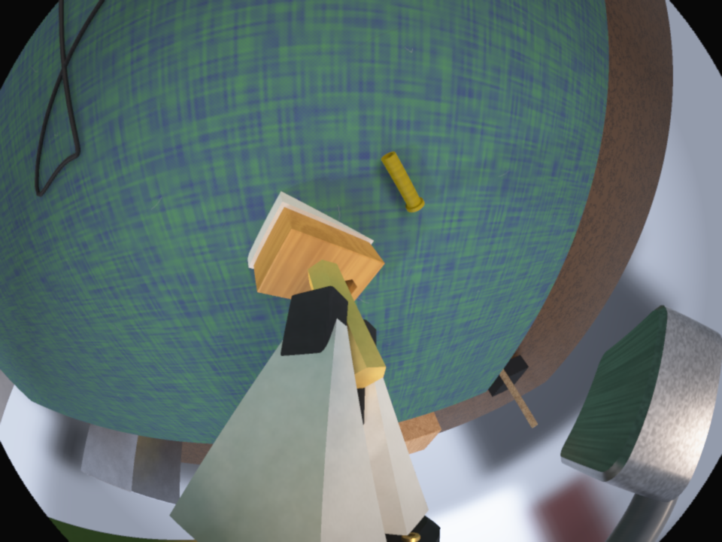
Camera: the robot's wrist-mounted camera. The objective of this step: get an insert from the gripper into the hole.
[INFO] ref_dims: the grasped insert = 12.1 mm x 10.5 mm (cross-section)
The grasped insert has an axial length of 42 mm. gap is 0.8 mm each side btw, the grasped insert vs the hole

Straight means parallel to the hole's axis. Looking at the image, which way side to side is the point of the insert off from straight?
Right

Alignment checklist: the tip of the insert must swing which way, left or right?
left

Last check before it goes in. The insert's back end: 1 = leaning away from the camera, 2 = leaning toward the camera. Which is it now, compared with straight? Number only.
2

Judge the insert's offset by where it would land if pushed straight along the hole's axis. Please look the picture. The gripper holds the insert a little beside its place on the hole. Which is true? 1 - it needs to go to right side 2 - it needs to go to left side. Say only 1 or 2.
1

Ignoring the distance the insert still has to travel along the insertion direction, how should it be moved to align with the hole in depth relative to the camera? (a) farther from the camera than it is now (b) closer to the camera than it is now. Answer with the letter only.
a

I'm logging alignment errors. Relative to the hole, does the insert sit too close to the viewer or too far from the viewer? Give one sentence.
It sits too close to the viewer.
